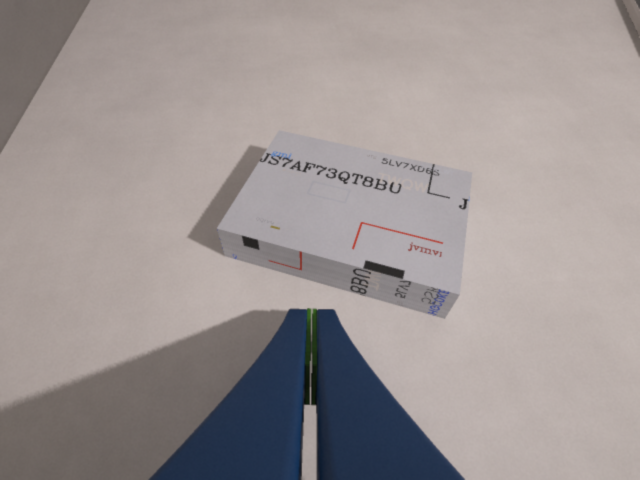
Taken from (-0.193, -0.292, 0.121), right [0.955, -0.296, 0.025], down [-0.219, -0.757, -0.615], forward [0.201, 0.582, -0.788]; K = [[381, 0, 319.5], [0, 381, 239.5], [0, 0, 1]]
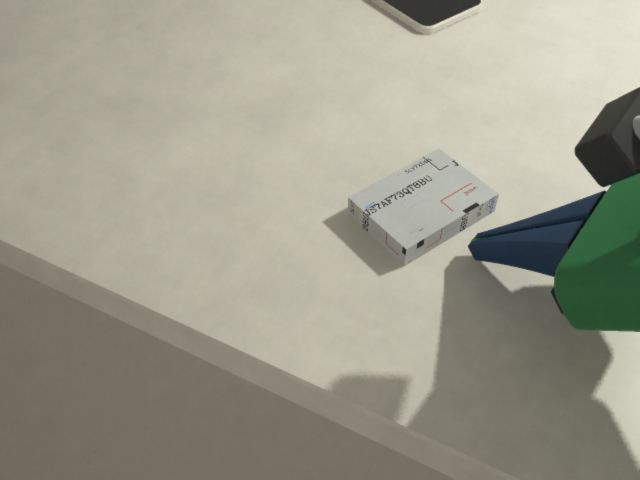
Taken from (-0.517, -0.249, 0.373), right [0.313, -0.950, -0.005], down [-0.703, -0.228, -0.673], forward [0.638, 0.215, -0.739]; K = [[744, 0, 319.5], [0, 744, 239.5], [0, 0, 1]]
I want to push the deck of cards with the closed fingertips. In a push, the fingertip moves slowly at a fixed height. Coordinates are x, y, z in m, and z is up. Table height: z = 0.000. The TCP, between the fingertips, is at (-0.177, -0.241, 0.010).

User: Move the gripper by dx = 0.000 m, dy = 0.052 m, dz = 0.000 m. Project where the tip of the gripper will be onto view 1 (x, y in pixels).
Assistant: (274, 208)

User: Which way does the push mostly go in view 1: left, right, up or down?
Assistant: up

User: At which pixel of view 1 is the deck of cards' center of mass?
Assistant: (351, 213)

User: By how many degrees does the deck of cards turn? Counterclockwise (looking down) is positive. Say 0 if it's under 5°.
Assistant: -29

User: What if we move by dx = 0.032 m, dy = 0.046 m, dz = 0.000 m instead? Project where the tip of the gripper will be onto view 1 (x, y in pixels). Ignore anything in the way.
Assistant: (356, 201)
